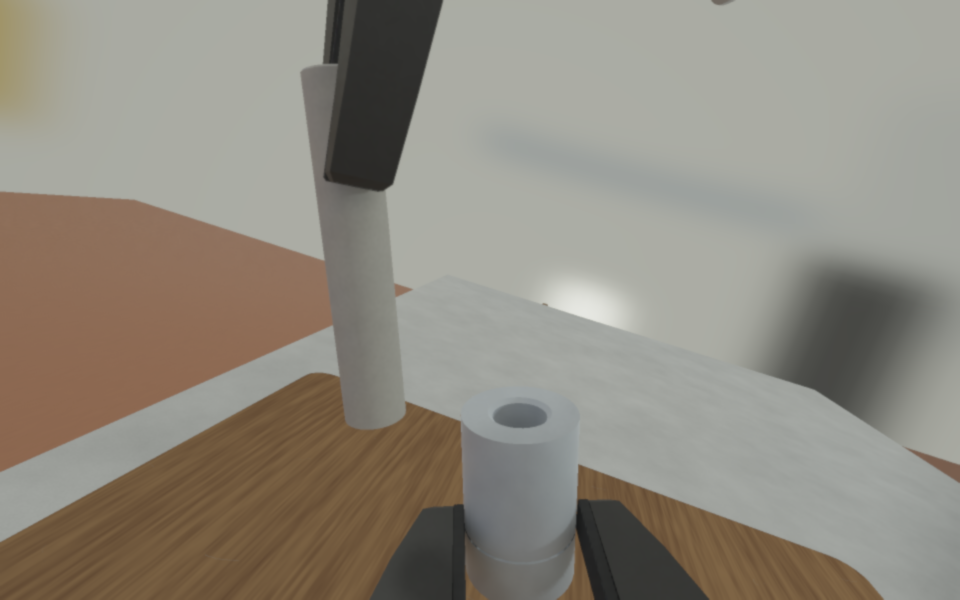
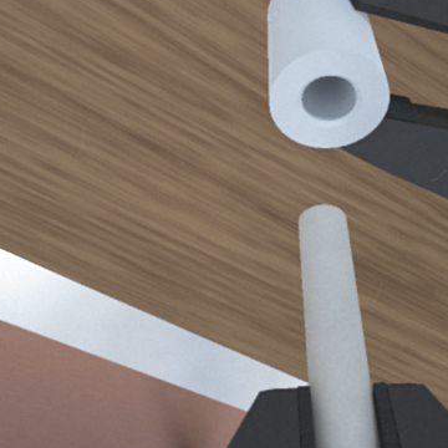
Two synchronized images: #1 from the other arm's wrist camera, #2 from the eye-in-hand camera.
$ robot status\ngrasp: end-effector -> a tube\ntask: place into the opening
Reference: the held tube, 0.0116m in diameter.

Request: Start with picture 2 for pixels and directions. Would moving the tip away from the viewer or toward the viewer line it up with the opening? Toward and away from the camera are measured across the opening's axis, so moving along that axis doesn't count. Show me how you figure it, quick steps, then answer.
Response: Picture 2: tip at [322, 221], opening at [329, 101]
Picture 1: tip at [375, 413], opening at [519, 411]
Let g be the gap along the axis, d the offset away from picture 2's camera, and s the offset to the right in picture 2
s ≈ -5.1 mm
In picture 2 it looks 28.2 mm out along the axis: 0.59 g + 0.81 d + 0.03 s = 28.2
In picture 1 it looks -1.0 mm out along the axis: 0.88 g - 0.27 d - 0.38 s = -1.0
Solving: g = 6.0 mm, d = 30.6 mm
Final answer: Toward

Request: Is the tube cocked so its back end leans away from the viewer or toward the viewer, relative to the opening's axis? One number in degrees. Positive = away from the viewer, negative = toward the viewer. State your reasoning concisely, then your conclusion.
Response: If it were straight, the tube would be seen about 47° from end-on
It's seen about 49° from end-on
Its back end leans 49 - 47 = 2° away from the viewer, so its tip points toward the viewer
Final answer: 2

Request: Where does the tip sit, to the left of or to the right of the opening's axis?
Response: Left

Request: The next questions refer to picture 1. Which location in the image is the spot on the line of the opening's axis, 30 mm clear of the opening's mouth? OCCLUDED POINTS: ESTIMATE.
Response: [520, 278]

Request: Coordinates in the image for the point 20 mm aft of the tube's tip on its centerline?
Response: [365, 315]

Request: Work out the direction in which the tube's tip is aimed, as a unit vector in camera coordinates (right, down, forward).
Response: [0.04, 0.96, 0.26]

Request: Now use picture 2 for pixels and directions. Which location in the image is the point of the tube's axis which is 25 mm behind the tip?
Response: [331, 311]

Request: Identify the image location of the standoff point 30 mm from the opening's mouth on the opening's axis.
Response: [344, 200]

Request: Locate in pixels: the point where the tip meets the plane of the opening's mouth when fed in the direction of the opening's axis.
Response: [320, 203]

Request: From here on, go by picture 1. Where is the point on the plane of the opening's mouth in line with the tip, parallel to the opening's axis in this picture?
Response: [378, 441]

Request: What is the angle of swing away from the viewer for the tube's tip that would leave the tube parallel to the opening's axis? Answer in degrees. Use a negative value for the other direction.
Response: 0

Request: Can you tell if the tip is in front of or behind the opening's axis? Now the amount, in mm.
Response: 9.0 mm in front

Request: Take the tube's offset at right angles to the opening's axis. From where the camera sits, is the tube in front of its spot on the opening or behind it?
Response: in front
